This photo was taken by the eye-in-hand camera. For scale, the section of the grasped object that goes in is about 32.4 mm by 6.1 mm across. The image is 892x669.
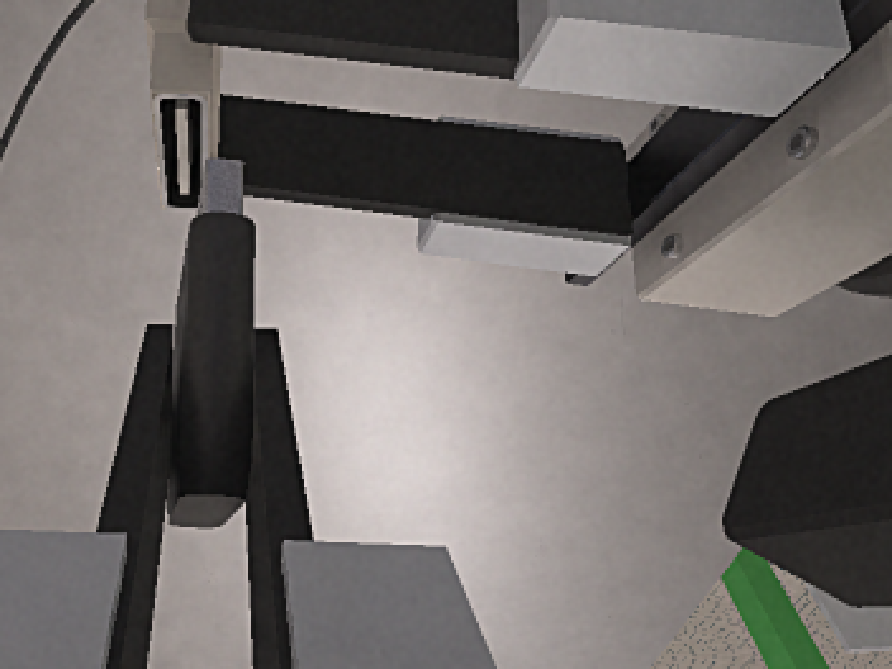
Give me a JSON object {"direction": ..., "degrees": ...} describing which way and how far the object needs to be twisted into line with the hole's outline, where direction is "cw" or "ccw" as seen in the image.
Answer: {"direction": "ccw", "degrees": 5}

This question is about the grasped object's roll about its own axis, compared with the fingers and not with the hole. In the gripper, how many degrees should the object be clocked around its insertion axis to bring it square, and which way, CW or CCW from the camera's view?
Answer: 5° CCW

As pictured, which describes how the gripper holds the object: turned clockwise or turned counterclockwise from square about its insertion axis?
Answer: It's held turned clockwise from square.

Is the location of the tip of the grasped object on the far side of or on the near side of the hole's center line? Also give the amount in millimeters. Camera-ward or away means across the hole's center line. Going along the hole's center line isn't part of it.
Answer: 0 mm

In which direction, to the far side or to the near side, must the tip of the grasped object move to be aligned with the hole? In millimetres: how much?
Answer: 0 mm
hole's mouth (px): (182, 159)
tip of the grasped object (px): (214, 211)
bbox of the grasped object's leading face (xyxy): [189, 156, 244, 255]
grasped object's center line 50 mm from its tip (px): (203, 499)
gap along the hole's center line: 10 mm
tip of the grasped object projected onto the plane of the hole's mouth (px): (215, 162)
